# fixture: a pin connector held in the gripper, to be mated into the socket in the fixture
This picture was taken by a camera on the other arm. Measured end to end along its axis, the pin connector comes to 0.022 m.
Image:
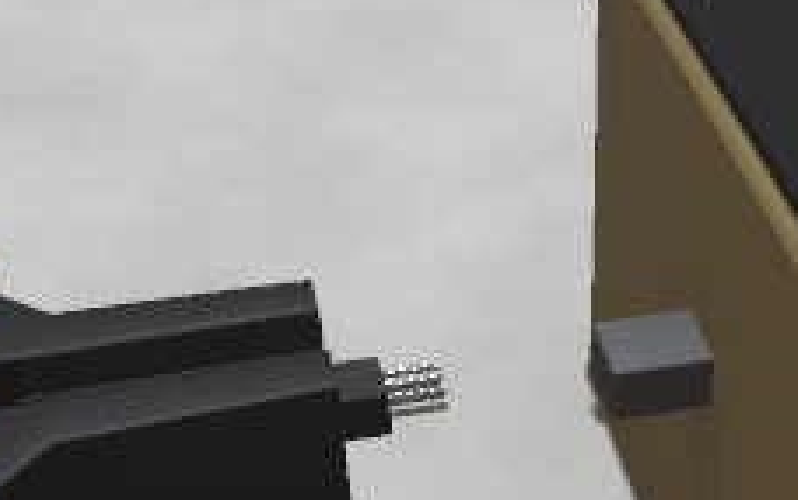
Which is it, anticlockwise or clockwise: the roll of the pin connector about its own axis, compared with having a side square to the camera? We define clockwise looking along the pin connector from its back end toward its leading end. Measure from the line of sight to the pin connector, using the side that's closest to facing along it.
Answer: clockwise
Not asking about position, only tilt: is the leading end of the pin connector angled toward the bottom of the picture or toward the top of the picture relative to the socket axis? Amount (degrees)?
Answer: 0.0 degrees
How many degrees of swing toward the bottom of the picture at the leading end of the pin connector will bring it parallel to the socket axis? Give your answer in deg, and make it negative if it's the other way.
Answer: 0.0
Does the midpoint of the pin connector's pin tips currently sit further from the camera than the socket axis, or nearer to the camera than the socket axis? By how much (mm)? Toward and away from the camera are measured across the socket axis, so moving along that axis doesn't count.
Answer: 5.7 mm nearer
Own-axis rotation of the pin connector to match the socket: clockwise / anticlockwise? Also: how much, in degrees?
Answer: Unclear from this view: probably between 24.0 degrees clockwise and 10.0 degrees anticlockwise. A closer look or another angle would help.
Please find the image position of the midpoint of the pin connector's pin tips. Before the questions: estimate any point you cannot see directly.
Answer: (443, 385)
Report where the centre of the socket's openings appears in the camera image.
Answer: (602, 372)
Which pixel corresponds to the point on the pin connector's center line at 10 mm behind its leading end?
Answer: (364, 398)
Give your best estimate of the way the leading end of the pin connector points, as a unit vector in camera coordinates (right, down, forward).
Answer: [0.99, -0.16, 0.06]
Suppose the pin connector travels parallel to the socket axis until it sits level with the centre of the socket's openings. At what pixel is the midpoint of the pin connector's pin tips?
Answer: (610, 360)
